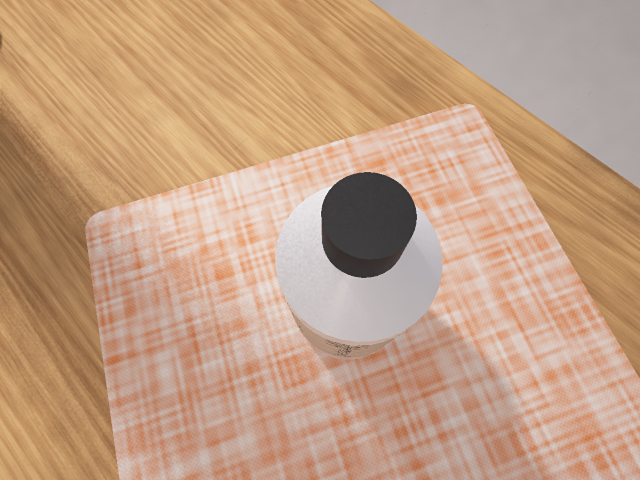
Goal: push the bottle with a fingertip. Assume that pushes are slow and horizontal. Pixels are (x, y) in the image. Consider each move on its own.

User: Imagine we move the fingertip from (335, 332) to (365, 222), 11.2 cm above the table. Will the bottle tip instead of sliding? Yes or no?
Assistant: Yes

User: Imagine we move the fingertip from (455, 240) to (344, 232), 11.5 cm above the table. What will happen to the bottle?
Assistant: It starts to tip over.
